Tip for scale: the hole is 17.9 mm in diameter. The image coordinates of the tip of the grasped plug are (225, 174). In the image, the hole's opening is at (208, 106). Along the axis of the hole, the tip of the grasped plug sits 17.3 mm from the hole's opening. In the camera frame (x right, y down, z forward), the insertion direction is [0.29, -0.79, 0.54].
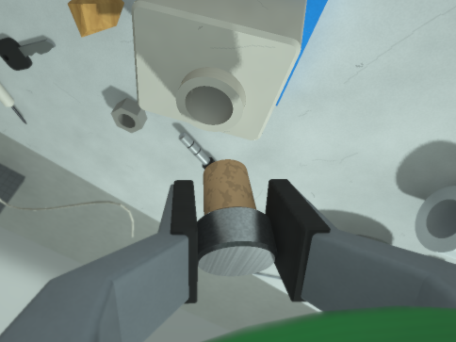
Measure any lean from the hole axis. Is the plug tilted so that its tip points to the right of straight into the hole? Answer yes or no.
no

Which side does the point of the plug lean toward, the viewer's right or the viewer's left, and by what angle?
The viewer's left, 17°

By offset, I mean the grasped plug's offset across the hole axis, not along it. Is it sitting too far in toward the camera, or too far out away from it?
Too far out away from it

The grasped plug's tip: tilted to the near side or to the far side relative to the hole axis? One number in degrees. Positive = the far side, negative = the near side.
7

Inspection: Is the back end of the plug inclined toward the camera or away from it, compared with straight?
The back end is inclined 7° toward the camera.

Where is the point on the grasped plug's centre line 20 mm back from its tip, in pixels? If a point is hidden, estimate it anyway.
(231, 221)

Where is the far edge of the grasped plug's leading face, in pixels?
(220, 187)

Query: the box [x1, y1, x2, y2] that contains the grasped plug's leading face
[203, 159, 246, 187]

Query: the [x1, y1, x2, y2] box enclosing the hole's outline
[185, 86, 232, 125]

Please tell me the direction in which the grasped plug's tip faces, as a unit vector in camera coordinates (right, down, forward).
[-0.01, -0.78, 0.62]

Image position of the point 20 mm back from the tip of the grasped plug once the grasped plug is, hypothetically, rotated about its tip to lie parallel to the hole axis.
(212, 221)

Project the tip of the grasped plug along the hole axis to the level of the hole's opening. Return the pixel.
(234, 140)

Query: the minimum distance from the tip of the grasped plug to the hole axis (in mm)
18.4 mm
